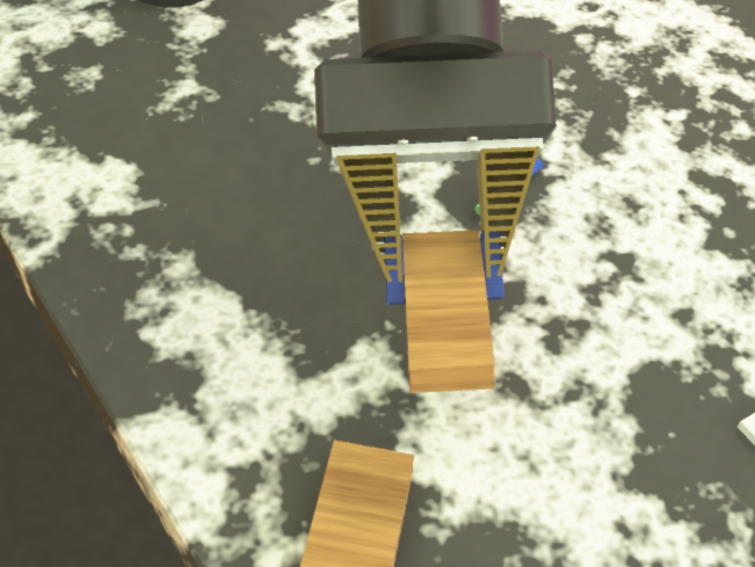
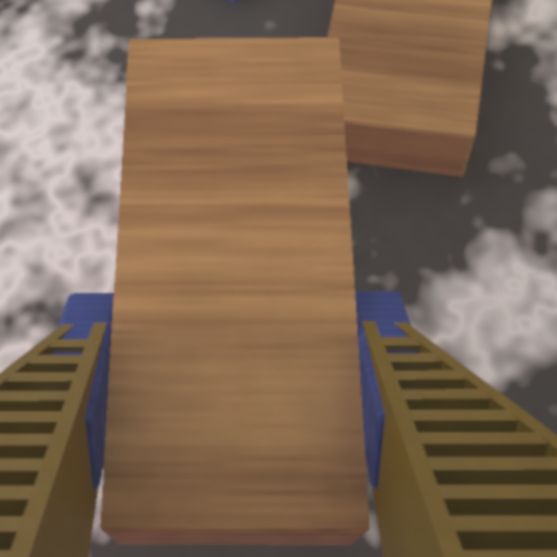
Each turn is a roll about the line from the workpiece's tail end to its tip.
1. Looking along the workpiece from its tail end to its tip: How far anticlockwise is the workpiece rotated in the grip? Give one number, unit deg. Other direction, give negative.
0

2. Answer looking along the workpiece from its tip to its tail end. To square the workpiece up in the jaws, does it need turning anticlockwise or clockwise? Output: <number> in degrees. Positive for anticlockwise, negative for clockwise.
0
